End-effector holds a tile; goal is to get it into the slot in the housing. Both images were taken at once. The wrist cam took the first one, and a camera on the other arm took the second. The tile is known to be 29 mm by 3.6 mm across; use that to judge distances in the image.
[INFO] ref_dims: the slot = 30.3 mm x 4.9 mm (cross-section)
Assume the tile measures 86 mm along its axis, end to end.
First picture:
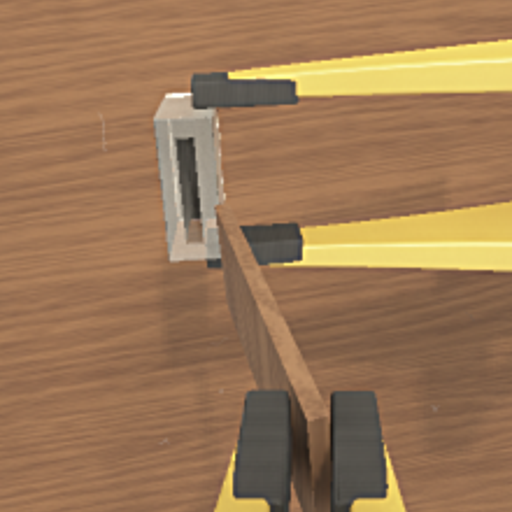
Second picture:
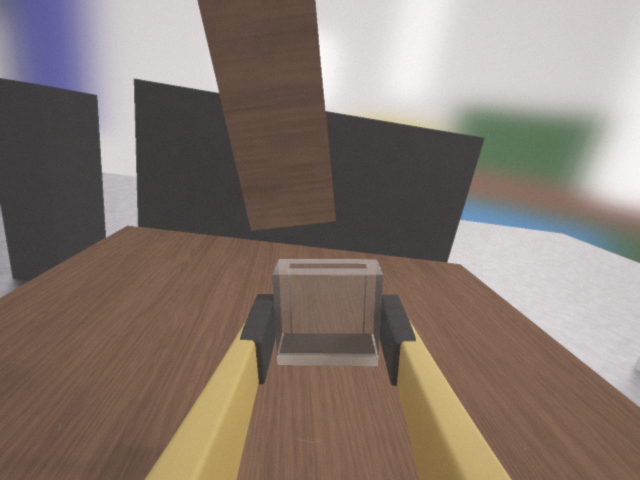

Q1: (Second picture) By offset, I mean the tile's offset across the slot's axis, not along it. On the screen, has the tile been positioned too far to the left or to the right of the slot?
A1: It has been positioned too far to the left.
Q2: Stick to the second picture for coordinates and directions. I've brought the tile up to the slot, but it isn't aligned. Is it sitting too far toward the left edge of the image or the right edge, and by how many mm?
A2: The left edge, 12 mm
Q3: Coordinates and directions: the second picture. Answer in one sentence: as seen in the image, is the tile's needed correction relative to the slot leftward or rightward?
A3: Its needed correction is rightward.
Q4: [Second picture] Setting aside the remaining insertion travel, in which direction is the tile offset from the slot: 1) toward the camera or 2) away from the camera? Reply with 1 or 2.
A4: 1
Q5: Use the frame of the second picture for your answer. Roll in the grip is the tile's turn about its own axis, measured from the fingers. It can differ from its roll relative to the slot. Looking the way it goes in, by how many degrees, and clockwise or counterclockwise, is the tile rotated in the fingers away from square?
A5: It's rotated 4° counterclockwise away from square.
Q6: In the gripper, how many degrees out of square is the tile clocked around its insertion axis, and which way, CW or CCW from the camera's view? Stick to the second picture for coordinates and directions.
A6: 4° CCW
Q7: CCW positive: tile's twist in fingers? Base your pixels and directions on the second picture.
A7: +4°
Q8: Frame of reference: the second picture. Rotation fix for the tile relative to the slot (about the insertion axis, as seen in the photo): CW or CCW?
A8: CW
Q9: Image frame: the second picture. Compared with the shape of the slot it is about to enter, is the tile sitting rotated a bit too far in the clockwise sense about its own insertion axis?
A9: No
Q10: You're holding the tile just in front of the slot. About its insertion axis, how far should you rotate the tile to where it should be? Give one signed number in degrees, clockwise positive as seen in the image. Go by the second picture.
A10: +3°
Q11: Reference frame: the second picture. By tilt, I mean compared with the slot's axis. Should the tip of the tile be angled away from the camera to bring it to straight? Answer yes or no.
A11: no
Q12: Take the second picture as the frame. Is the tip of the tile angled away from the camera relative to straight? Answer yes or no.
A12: yes
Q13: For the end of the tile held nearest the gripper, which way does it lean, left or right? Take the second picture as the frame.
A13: left
